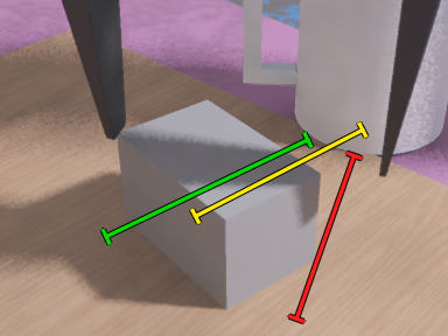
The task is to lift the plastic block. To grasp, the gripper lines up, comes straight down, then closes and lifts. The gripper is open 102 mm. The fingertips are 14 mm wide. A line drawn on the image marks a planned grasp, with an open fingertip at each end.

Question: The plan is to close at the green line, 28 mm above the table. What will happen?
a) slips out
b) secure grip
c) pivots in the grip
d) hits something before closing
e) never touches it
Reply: b
